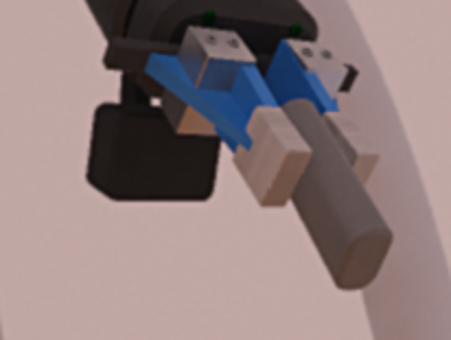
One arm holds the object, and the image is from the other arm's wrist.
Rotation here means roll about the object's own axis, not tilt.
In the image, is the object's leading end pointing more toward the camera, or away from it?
toward
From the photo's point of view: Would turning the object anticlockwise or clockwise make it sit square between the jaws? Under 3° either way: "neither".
clockwise
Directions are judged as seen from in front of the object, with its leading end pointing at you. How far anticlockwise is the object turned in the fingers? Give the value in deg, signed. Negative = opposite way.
11
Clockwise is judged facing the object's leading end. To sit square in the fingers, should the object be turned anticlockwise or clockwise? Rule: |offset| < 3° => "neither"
clockwise
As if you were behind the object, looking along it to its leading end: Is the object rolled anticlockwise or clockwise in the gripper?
clockwise
